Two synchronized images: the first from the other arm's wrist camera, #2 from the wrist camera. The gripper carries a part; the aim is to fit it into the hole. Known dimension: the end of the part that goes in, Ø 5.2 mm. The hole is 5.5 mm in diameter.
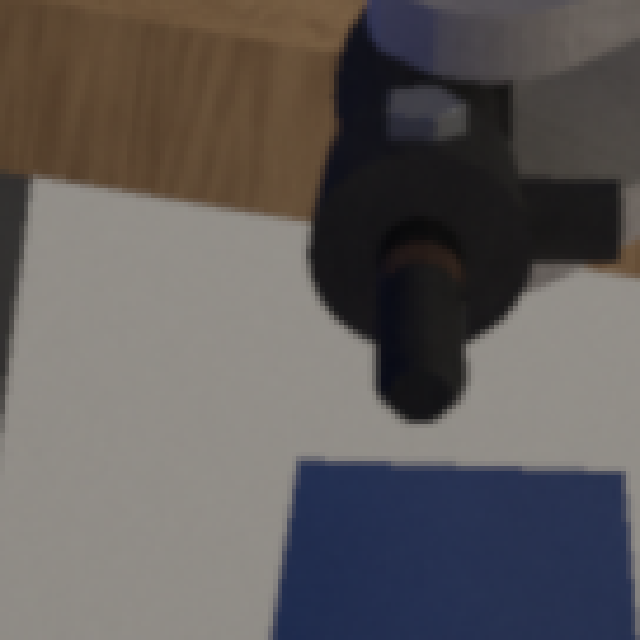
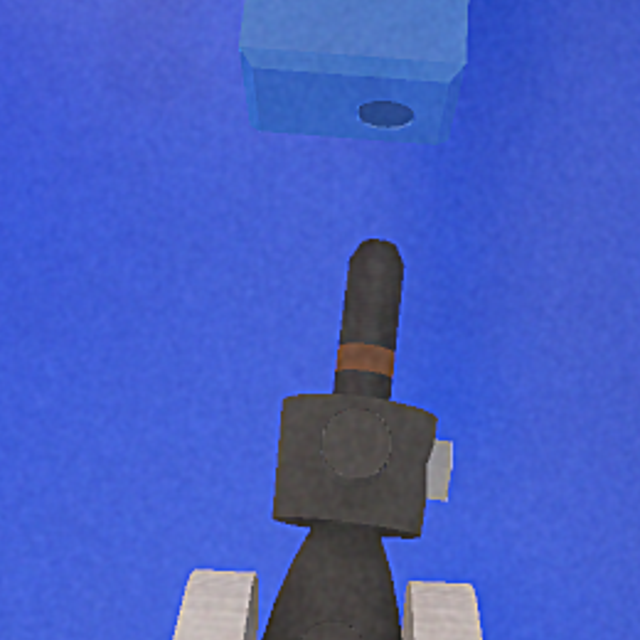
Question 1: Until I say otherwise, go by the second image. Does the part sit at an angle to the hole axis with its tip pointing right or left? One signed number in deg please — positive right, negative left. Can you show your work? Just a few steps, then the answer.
Tip at (378, 245)
30 mm back along its center line: (340, 578)
If it were straight, that would be at (355, 579)
The difference has a component of 14.9 px left
At about 11.9 px/mm, that's 14.9 / 11.9 = 1.3 mm
Its back end leans asin(1.3 / 30) = 2° that way, so its tip points right
Answer: 2
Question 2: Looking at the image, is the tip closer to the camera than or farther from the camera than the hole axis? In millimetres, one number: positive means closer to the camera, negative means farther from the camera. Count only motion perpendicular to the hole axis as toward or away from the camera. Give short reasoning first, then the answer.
The second image: tip at (378, 245), hole at (385, 115)
The first image: tip at (420, 397), hole at (439, 562)
Let g be the gap along the axis, d the offset away from the second image's camera, and s the offset to the right in the second image
s ≈ 0.3 mm
In the second image it looks 12.2 mm out along the axis: 0.88 g + 0.48 d = 12.2
In the first image it looks -1.4 mm across the axis (right is positive): -1.0 d = -1.4
Solving: g = 13.1 mm, d = 1.4 mm
Answer: -1.4
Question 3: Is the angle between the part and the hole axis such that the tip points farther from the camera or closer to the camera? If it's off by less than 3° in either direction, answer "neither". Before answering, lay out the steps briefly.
If it were straight, the part would be seen about 69° from end-on
It's seen about 71° from end-on
Its back end leans 71 - 69 = 2° farther from the camera, so its tip points closer to the camera
Answer: neither
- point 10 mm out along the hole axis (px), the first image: (445, 437)
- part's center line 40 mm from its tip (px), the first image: (419, 90)
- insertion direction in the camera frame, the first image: [-0.02, 0.41, -0.91]
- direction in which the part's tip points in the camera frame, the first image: [0.02, 0.37, -0.93]
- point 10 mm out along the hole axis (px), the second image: (378, 209)
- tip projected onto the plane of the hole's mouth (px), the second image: (387, 122)
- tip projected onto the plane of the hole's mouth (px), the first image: (409, 556)
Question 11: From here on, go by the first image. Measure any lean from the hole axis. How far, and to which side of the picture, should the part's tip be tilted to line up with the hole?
2° to the left
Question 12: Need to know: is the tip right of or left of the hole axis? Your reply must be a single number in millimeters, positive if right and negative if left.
-1.4
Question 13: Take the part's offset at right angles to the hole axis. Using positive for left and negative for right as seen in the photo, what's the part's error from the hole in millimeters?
+1.4 mm
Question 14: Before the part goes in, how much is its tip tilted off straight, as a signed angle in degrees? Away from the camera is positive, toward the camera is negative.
-2°
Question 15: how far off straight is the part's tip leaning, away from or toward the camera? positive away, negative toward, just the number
-2°
